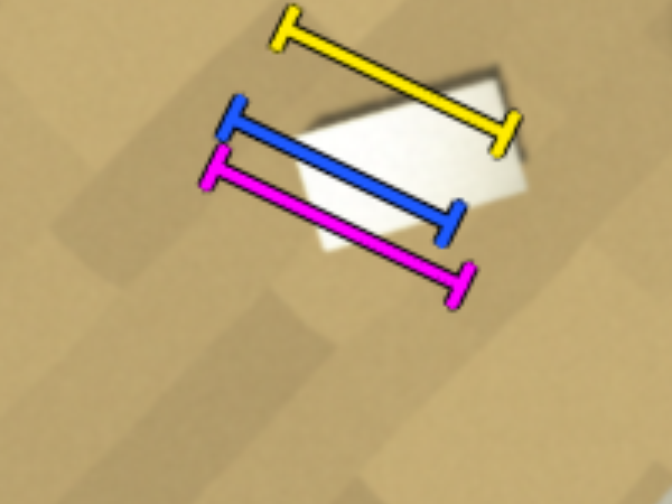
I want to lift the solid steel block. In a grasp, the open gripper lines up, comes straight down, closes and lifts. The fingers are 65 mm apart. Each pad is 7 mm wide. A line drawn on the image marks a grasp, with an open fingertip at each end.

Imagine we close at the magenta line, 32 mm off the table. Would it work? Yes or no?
No
